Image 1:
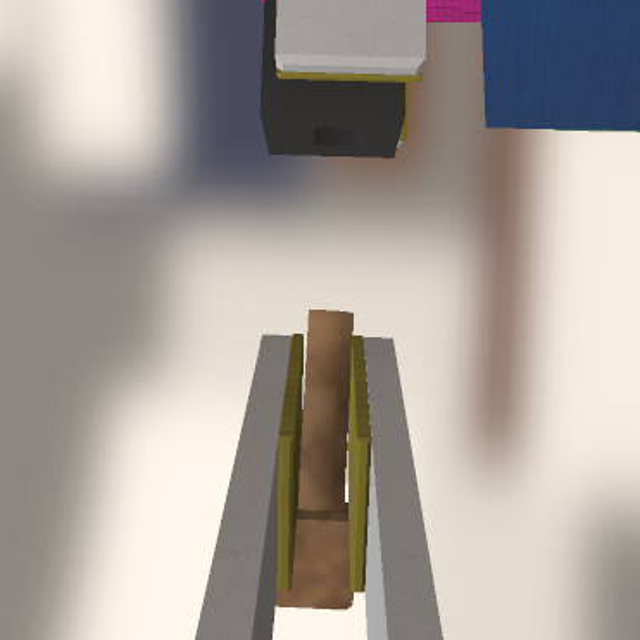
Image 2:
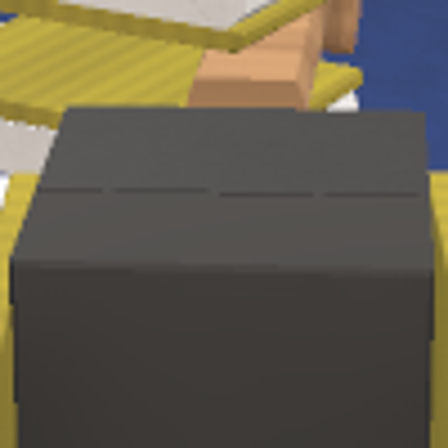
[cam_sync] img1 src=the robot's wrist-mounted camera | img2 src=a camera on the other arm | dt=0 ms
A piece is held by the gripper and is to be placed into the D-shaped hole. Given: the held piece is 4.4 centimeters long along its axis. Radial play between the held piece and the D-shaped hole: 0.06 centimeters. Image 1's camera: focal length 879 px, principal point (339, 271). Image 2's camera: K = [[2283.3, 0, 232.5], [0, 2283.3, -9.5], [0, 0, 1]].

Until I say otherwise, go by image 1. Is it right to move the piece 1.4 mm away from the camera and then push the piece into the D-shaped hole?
No. Tilt the piece's rear end 3.0° toward the camera, pivoting on its tip. Then make that move, and slide it straight in.

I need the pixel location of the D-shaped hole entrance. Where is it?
(332, 137)

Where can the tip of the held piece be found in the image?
(325, 311)

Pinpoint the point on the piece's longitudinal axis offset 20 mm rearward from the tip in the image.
(318, 441)

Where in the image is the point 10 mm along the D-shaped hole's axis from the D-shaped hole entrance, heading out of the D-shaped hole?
(330, 197)

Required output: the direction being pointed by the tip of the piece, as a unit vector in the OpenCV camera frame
[0.05, -0.99, 0.10]

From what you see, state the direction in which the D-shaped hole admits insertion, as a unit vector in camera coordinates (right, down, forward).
[0.02, -0.99, 0.15]

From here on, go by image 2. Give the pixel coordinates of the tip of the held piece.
(246, 111)

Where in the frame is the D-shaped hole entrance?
(244, 272)

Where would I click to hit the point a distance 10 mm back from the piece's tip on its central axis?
(259, 65)

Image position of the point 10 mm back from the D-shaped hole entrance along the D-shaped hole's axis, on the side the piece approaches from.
(252, 211)

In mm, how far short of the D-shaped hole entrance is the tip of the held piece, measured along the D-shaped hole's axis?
28.8 mm

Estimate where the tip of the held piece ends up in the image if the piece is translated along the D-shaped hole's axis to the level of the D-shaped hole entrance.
(222, 267)

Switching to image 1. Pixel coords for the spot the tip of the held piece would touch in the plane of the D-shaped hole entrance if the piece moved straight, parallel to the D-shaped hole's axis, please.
(330, 134)

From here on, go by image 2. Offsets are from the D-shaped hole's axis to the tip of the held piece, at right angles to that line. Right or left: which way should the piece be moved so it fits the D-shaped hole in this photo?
right

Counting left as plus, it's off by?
1.4 mm

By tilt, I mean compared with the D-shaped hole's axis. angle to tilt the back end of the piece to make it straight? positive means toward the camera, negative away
-1.9°

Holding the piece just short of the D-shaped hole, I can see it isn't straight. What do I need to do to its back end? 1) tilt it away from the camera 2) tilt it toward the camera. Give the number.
1

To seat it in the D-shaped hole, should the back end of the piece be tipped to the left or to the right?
left

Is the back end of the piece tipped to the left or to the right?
right
